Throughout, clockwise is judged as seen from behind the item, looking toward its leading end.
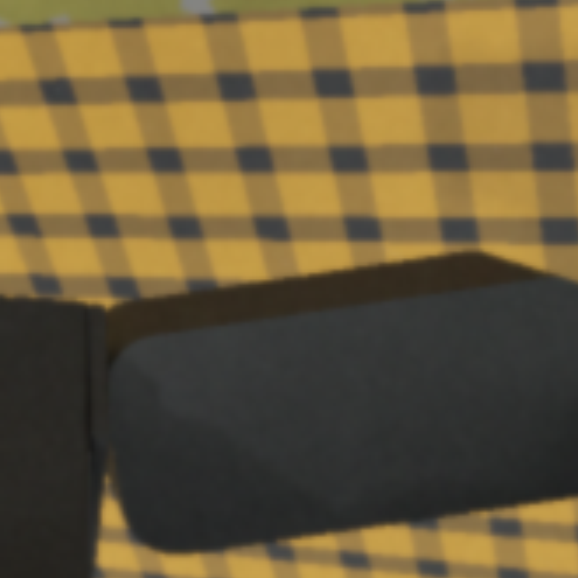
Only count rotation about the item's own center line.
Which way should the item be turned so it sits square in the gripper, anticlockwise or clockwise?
Clockwise
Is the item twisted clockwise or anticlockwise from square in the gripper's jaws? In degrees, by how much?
12° anticlockwise
